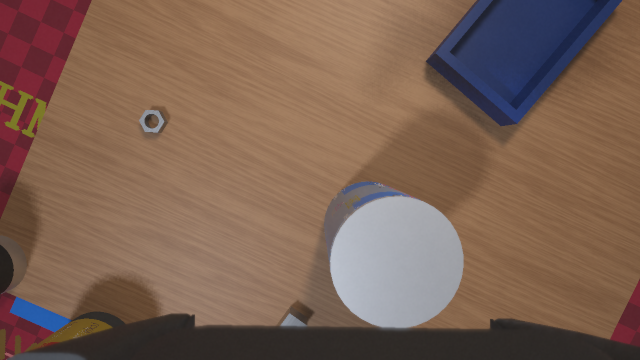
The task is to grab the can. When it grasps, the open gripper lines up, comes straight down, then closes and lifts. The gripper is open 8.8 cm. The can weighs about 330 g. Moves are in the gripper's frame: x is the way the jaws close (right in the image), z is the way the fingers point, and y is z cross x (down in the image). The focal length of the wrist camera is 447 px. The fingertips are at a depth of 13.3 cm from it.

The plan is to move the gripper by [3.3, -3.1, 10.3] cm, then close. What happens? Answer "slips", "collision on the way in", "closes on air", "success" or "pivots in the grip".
slips

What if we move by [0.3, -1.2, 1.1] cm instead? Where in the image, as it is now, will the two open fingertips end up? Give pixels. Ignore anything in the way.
[214, 272] and [488, 276]

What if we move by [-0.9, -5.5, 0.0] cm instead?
[163, 134] and [465, 141]

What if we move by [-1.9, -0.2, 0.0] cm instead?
[132, 314] and [428, 318]

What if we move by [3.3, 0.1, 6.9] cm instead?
[308, 266] and [501, 270]
